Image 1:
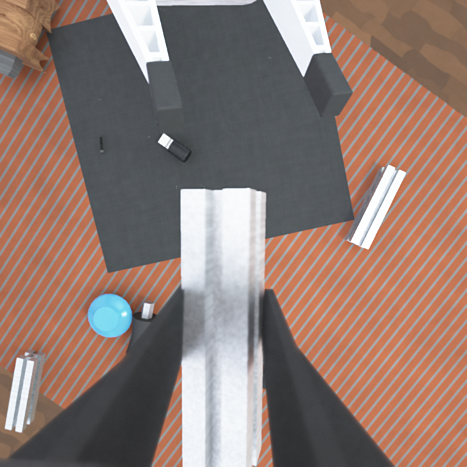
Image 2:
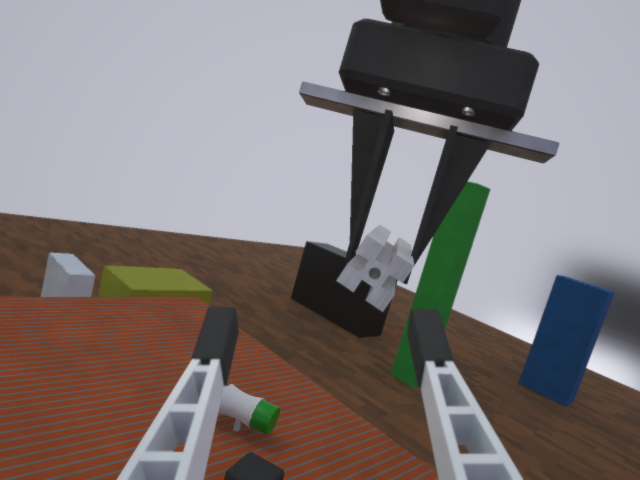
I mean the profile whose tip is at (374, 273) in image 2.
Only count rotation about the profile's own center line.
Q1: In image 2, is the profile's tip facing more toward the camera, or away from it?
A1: Toward

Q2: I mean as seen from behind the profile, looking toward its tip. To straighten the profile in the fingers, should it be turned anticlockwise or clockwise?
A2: Clockwise
